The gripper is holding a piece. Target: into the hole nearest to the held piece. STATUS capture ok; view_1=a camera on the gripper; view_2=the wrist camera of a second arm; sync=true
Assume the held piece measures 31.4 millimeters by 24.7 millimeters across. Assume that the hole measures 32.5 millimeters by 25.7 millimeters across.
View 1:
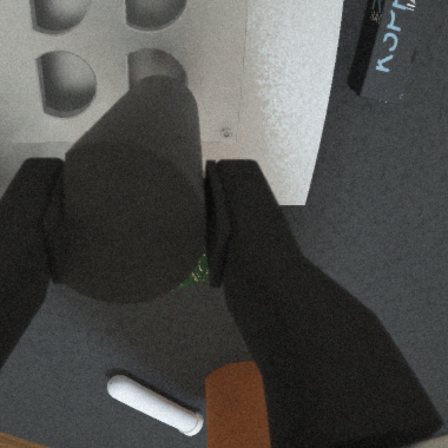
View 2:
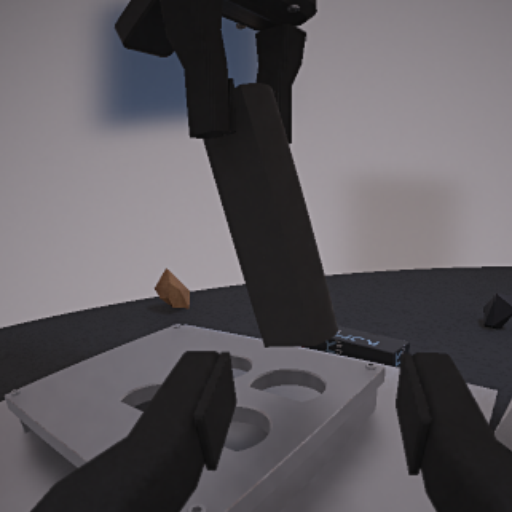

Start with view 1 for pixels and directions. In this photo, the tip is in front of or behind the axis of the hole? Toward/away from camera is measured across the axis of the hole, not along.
Behind

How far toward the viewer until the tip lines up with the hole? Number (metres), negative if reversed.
0.005

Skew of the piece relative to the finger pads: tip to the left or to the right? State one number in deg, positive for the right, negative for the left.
5

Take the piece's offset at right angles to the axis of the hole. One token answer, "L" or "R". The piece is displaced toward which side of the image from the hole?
R

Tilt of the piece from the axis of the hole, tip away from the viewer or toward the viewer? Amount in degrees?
Away, 14°

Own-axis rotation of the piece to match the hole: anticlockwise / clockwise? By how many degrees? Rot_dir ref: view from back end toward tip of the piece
Anticlockwise, 4°

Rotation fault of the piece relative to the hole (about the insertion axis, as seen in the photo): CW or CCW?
CW
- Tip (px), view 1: (159, 113)
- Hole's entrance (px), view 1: (149, 84)
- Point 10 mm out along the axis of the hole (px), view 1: (149, 92)
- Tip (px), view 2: (301, 338)
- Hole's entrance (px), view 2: (287, 384)
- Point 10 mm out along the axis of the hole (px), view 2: (286, 363)
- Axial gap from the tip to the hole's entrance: 0.021 m
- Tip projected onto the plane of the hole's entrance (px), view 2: (301, 383)
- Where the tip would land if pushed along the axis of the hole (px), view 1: (158, 94)

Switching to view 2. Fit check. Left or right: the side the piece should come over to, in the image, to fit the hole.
Left

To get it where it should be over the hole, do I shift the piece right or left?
left

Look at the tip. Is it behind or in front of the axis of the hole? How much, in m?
0.000 m
